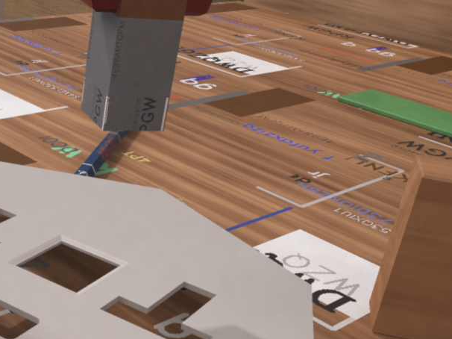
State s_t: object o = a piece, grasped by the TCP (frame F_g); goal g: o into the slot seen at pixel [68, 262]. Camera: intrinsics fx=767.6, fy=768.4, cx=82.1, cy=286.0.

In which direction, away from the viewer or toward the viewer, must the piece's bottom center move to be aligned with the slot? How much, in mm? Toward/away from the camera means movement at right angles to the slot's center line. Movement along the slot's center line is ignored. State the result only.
away, 7 mm

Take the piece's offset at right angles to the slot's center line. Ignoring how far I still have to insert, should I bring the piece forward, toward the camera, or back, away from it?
I should bring it back.

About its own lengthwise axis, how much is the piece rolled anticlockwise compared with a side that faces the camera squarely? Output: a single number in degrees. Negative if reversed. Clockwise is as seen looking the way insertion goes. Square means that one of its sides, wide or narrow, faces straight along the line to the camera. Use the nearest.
25

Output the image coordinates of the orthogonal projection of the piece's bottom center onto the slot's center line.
(82, 107)

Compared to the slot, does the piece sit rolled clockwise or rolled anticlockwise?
clockwise

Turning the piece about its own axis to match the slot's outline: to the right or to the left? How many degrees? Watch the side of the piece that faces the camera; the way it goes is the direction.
right, 34°

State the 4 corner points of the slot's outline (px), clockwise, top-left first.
(15, 262), (62, 238), (120, 262), (76, 290)

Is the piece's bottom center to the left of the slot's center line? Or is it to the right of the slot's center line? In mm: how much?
right, 10 mm

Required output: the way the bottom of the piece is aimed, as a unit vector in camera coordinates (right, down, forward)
[-0.12, 0.86, 0.50]

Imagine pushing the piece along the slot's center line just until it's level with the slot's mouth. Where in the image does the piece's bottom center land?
(103, 278)

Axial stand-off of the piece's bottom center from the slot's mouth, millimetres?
44 mm

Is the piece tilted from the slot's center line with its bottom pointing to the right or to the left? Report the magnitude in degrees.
left, 2°
